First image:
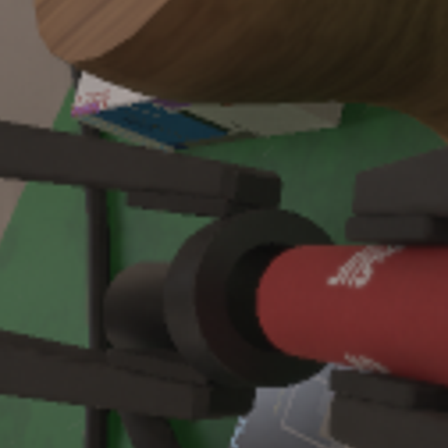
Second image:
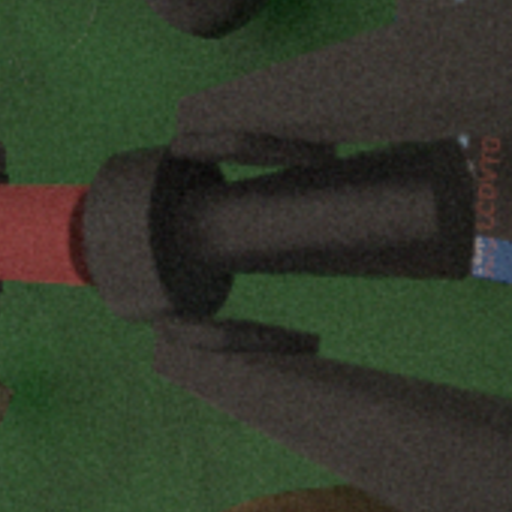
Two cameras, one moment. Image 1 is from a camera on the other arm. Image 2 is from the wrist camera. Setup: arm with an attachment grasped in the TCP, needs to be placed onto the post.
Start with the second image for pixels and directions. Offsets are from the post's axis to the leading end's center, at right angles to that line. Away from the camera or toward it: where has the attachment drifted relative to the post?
Toward it

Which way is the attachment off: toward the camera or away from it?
Toward the camera, 1.4 mm.

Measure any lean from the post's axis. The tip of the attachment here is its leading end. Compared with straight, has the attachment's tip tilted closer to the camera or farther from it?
Farther from the camera.

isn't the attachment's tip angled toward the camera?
no

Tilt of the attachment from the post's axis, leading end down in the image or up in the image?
Down

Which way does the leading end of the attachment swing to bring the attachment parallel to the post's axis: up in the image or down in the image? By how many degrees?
Up, 6°
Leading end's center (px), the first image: [275, 297]
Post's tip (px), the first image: [308, 301]
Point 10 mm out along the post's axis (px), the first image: [274, 298]
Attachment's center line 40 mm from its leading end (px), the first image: [156, 313]
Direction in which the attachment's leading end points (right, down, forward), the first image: [0.41, -0.09, -0.91]
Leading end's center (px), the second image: [133, 237]
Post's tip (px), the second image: [95, 235]
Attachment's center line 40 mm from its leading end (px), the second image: [441, 207]
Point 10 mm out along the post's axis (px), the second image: [162, 237]
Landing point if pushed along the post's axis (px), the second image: [89, 235]
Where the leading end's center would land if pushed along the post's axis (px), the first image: [297, 299]

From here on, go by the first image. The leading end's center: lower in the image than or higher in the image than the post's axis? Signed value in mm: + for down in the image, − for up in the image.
-0.1

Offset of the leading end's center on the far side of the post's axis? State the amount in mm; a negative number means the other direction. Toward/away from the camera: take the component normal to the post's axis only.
-1.4
